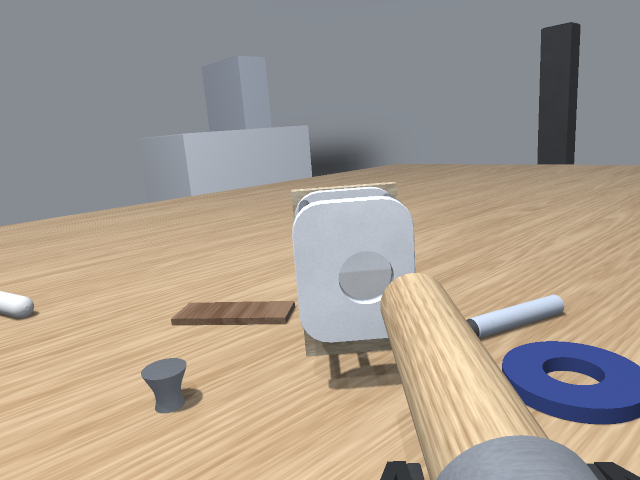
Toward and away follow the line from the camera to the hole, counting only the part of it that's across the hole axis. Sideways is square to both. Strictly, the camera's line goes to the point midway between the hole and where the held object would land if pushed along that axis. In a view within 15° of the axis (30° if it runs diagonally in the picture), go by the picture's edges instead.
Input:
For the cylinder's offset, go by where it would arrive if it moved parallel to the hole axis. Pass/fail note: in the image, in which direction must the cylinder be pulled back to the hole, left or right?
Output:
Left
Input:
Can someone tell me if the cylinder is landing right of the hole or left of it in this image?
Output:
It's landing right of it.
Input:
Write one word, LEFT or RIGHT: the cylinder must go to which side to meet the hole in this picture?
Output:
LEFT
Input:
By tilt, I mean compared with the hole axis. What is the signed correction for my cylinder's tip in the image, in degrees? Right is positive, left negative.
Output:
-2°
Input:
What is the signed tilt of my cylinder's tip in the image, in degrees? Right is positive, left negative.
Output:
2°
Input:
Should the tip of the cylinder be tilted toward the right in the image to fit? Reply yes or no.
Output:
no
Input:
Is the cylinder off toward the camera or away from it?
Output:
toward
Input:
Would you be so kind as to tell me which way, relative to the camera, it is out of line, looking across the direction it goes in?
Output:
Toward the camera
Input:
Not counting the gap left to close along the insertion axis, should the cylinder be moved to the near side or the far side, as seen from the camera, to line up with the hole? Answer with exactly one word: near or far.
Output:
far
